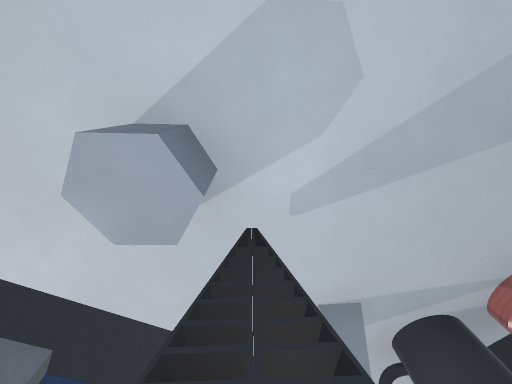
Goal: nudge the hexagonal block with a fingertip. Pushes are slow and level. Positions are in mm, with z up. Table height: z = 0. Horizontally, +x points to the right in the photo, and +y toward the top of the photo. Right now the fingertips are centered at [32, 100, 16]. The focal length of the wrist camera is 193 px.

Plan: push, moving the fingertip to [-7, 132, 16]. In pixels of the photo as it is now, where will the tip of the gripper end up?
[186, 195]

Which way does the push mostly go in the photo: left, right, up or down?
left

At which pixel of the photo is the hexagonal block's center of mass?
[153, 180]

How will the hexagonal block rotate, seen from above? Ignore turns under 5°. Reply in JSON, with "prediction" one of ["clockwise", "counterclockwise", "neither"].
{"prediction": "neither"}
